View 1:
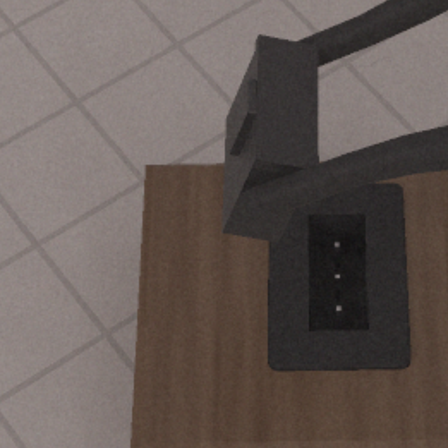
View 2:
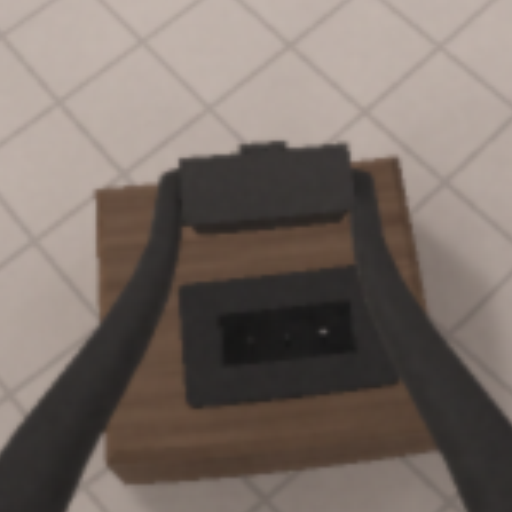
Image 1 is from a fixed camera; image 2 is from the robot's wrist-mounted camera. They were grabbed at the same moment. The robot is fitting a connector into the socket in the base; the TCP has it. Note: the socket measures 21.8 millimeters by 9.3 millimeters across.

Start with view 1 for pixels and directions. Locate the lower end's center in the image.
(251, 180)

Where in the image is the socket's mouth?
(337, 271)

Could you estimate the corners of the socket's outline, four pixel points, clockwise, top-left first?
(307, 214), (365, 213), (368, 330), (308, 330)

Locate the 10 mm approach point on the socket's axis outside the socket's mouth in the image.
(337, 235)

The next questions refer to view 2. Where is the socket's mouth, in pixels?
(286, 333)

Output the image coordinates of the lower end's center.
(266, 202)

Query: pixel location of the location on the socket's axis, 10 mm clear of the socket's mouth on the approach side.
(284, 314)

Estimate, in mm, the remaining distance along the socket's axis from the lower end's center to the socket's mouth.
26 mm

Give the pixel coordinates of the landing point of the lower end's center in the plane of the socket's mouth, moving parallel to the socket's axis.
(274, 264)

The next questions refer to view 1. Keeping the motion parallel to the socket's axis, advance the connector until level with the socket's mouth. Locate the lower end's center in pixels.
(258, 276)

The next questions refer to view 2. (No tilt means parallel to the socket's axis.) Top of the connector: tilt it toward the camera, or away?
Away

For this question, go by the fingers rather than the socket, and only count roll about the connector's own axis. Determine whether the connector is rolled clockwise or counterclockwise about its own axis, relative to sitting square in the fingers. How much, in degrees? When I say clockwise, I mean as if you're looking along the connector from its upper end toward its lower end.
6° counterclockwise

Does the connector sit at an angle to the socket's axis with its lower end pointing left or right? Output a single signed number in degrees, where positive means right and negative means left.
-1

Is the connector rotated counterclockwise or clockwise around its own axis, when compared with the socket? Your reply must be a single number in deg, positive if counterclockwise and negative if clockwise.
-1

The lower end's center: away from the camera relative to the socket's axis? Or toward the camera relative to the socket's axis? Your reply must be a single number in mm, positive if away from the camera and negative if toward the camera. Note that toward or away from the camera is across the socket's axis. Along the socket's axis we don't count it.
13
